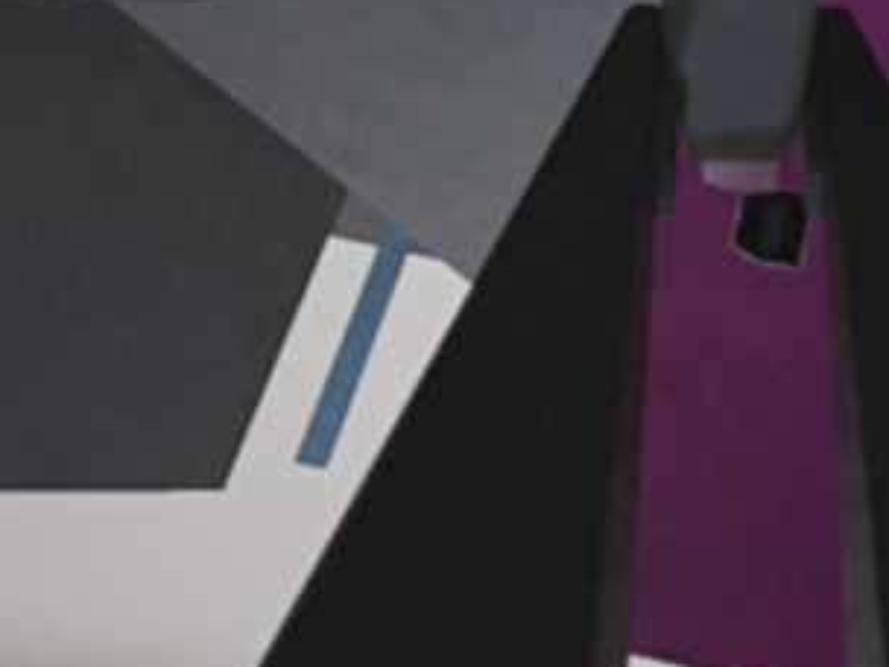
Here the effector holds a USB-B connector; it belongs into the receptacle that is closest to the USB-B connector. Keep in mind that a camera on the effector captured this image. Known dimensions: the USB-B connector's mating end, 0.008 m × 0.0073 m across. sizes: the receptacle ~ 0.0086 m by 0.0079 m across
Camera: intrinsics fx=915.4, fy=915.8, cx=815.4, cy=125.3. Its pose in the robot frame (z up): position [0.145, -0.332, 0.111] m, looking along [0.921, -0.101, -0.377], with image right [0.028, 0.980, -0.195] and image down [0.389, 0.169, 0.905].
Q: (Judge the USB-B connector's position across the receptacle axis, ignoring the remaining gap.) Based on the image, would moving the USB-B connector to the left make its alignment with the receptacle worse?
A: Yes

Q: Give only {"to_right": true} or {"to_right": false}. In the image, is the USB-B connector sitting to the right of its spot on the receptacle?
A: {"to_right": false}

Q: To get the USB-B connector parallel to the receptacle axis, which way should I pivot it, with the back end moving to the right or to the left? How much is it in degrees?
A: 5.5 deg left

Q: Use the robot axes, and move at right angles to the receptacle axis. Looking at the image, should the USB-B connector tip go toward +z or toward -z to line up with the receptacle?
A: +z

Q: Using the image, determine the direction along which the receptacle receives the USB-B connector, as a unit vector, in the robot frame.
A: [1.00, 0.00, 0.00]

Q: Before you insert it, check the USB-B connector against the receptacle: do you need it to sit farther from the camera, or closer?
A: Closer

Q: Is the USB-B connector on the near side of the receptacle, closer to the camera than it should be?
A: No

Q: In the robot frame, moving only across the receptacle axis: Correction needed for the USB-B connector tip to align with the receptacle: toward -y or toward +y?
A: +y

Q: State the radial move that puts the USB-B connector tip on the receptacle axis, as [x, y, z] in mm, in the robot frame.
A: [0.0, 3.4, 3.5]

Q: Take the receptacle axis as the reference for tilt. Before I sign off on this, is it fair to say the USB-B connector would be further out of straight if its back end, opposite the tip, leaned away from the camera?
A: No

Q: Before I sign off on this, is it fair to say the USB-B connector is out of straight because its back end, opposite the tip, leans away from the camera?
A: No

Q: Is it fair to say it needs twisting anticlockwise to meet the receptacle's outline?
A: No

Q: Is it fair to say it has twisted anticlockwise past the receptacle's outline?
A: Yes

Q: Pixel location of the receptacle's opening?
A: (772, 225)

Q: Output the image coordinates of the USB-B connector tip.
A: (739, 155)

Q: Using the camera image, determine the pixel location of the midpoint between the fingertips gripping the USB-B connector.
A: (739, 25)

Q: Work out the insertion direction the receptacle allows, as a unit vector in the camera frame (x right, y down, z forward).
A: [0.03, 0.39, 0.92]

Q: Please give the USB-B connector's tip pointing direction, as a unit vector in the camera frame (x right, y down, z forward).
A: [-0.08, 0.37, 0.93]

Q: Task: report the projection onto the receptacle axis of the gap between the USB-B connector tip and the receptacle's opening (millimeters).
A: 11.5

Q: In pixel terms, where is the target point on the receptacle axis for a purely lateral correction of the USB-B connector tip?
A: (764, 193)

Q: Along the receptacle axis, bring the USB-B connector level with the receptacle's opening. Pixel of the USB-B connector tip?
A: (749, 191)
